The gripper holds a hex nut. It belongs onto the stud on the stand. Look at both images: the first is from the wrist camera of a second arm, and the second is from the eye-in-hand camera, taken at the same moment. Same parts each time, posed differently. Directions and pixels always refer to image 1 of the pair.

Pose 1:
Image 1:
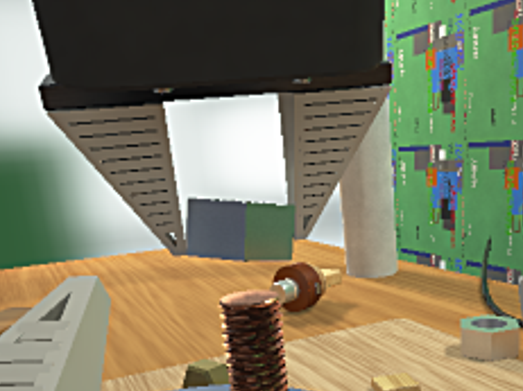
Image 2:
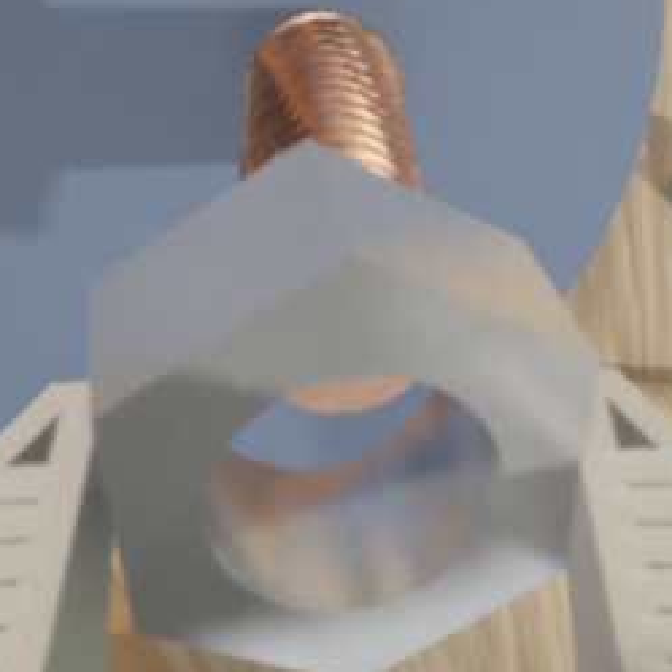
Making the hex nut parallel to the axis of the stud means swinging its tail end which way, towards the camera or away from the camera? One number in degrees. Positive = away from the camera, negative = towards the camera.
-4
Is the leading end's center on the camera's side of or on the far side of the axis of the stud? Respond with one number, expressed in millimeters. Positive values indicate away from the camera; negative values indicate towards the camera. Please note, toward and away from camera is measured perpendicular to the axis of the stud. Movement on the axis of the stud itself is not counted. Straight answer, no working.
+5.7
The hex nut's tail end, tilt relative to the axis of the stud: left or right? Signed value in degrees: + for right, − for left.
+8
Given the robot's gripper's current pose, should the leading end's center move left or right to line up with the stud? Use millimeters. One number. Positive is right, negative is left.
+2.4
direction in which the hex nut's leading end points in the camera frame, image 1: [-0.07, 0.97, 0.22]
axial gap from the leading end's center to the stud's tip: 12.6 mm

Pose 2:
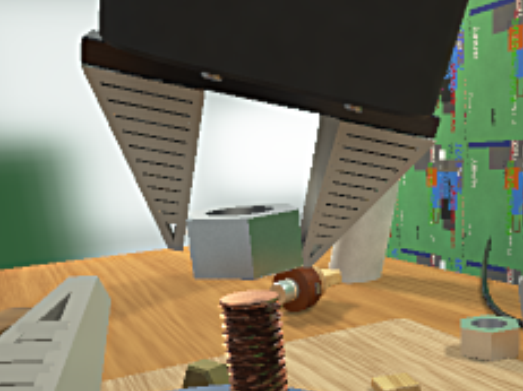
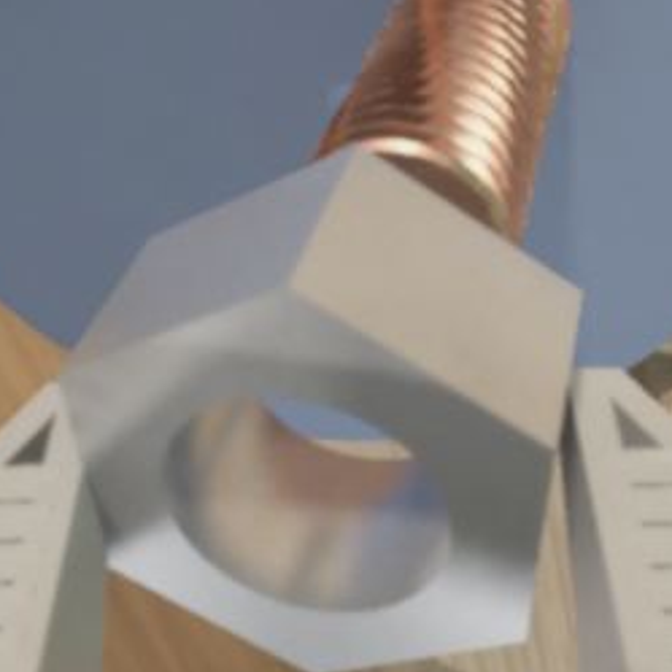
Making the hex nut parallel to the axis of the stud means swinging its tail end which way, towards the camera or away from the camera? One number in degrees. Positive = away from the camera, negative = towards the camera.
+2
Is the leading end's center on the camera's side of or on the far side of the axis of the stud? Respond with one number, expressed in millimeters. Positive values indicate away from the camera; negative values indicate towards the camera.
-3.7
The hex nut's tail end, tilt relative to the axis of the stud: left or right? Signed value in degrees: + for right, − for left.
0
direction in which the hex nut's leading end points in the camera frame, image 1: [0.06, 0.94, 0.33]
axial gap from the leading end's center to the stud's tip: 10.4 mm

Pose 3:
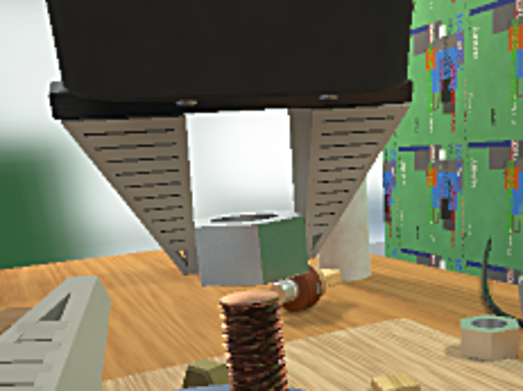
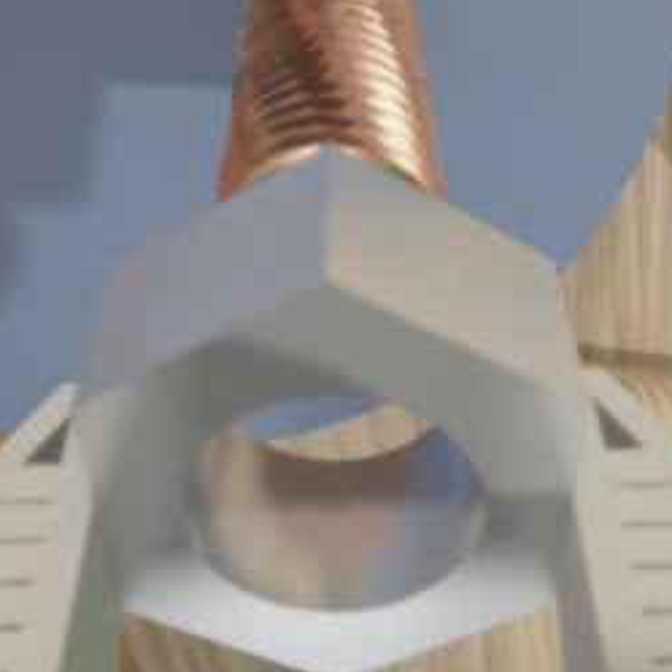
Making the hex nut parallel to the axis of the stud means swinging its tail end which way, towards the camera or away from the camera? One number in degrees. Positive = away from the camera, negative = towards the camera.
0
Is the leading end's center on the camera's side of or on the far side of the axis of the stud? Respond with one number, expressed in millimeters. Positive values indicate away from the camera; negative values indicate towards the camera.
-4.1
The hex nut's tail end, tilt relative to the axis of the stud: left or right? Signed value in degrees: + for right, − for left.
0
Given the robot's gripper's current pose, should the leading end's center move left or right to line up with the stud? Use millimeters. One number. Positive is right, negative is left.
-1.0
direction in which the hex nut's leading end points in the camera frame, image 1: [0.07, 0.95, 0.30]
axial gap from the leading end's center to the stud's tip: 8.1 mm

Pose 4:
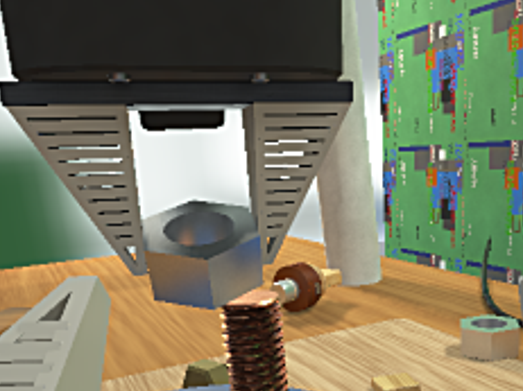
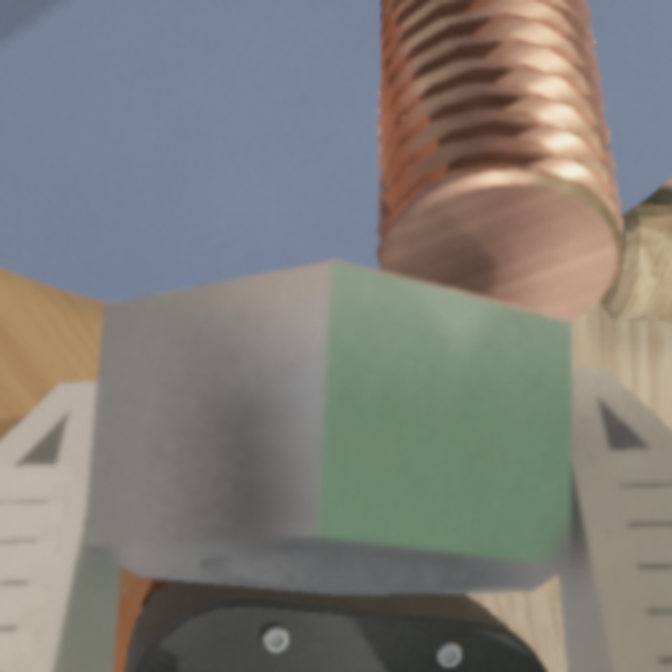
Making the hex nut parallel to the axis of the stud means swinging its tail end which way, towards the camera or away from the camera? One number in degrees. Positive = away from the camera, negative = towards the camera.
+22
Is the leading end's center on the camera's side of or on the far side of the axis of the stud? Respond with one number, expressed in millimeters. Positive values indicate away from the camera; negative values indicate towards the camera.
-1.6
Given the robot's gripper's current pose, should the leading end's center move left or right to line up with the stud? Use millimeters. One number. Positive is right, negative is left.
+12.5
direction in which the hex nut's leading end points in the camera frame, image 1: [-0.01, 0.78, 0.63]
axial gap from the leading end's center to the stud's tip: 8.1 mm
